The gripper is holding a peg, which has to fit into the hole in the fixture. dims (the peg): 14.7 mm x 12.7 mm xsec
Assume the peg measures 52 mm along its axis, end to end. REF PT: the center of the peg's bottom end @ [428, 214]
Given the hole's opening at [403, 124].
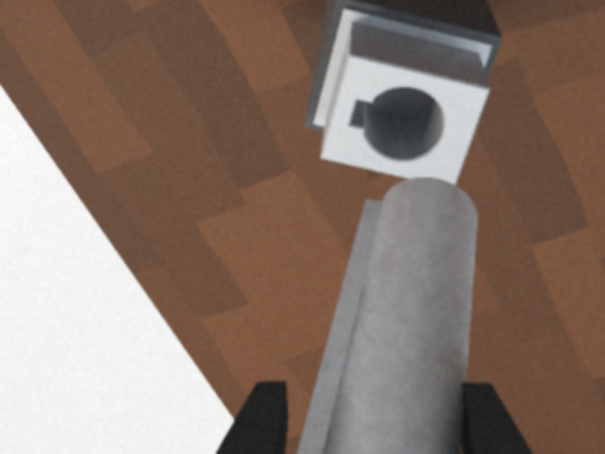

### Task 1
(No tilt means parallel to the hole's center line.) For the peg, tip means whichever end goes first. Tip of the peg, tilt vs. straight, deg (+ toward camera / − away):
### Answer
4.9°
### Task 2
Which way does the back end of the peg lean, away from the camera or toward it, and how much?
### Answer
Away from the camera, 4.9 degrees.
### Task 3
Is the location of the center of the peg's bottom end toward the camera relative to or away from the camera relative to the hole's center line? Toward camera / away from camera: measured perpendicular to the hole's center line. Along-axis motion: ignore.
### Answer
Toward
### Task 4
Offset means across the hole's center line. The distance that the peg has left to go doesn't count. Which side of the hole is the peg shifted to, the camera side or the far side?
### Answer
The camera side, 5.3 mm.
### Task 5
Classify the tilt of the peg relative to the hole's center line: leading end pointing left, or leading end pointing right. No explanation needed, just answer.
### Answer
Right
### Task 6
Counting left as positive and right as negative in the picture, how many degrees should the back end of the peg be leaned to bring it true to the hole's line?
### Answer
-9.9°
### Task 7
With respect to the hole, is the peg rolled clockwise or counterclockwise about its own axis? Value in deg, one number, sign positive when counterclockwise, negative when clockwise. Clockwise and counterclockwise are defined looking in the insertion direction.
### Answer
15.0
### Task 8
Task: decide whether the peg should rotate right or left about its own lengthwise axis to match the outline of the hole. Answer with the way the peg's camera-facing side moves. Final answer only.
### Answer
Right
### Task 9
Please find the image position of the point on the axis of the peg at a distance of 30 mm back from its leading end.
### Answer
[398, 411]
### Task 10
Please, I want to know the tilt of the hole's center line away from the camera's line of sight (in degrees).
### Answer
27.8°
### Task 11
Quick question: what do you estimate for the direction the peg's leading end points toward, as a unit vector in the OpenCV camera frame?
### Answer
[0.18, -0.48, 0.86]
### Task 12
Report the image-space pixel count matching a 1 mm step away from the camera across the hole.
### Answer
5.0
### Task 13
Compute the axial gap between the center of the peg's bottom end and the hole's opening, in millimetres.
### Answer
35.7 mm
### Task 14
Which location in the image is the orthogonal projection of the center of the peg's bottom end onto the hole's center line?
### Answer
[413, 248]
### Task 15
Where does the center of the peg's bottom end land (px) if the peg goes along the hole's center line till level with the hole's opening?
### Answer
[415, 96]
